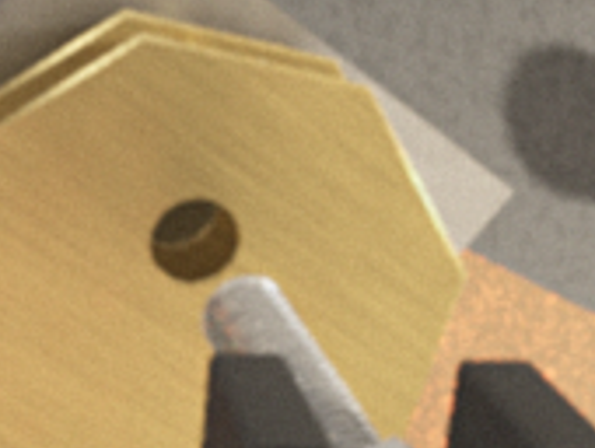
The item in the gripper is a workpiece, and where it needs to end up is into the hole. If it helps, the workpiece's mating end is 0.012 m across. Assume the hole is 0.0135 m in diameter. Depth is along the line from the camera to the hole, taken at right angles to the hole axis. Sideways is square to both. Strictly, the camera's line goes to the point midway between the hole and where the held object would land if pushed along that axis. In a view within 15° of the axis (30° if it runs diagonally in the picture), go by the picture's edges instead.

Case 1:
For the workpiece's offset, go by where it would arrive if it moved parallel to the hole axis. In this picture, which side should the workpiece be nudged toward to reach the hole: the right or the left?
It should be nudged toward the left.

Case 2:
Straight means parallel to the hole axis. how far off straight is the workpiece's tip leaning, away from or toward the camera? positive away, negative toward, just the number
-11°

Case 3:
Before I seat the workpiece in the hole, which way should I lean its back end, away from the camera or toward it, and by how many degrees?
Toward the camera, by 11 degrees.

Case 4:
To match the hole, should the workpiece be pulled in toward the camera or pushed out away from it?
Pulled in

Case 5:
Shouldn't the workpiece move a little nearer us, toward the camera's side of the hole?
Yes

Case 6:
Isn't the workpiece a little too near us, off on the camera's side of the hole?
No
